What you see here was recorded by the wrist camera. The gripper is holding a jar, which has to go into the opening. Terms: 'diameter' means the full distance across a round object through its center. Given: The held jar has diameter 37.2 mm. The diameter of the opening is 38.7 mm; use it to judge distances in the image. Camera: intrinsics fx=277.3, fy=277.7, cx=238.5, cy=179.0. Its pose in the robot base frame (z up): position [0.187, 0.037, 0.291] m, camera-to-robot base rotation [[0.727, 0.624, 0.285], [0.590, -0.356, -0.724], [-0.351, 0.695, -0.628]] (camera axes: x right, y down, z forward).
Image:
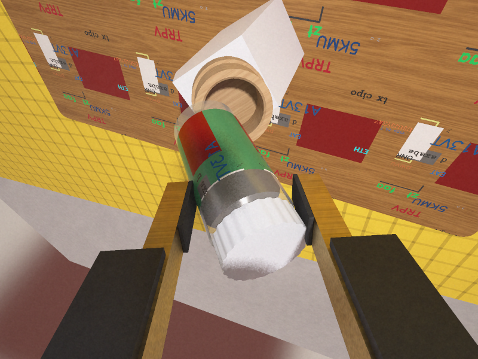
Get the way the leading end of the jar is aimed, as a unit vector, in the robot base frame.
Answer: [-0.47, -0.46, -0.76]
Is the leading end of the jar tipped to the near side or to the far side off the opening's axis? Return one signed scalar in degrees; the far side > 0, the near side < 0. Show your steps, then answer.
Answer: Leading end at (205, 128)
50 mm back along its center line: (233, 185)
If it were straight, that would be at (208, 168)
The difference has a component of 24.7 px to the far side
At about 1.93 px/mm, that's 24.7 / 1.93 = 12.8 mm
Its tail end leans asin(12.8 / 50) = 15° that way, so its leading end points to the near side
Answer: -15
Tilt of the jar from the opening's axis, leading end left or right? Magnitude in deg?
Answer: 10° left
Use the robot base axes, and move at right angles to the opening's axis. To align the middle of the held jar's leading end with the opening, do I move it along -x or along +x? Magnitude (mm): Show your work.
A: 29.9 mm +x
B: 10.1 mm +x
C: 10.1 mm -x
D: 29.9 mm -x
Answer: Move right ≈ 19.5 mm, along [0.57, 0.64, -0.51]
Move to the far side ≈ -1.3 mm, along [0.80, -0.57, 0.19]
x: 19.5 × 0.57 + -1.3 × 0.8 = 10.1 mm
Answer: B
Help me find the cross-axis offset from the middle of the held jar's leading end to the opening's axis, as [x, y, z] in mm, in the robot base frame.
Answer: [10.1, 13.3, -10.2]
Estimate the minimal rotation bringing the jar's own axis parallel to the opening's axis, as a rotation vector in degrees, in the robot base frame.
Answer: [0, -15, 9]
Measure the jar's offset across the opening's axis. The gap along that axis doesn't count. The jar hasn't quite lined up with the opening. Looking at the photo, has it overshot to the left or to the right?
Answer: It has overshot to the left.
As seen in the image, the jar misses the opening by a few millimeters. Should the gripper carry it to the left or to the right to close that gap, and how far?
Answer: To the right, 19.5 mm
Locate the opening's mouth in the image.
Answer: (234, 110)
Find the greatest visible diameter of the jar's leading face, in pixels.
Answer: 57
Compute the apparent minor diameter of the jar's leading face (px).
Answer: 47
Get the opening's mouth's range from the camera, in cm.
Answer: 18.1 cm
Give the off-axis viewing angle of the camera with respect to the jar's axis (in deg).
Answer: 35
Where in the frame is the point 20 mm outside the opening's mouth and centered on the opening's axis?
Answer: (238, 121)
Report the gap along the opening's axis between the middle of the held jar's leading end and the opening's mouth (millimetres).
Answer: 15.3
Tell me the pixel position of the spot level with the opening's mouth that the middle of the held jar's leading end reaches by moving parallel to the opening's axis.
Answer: (204, 119)
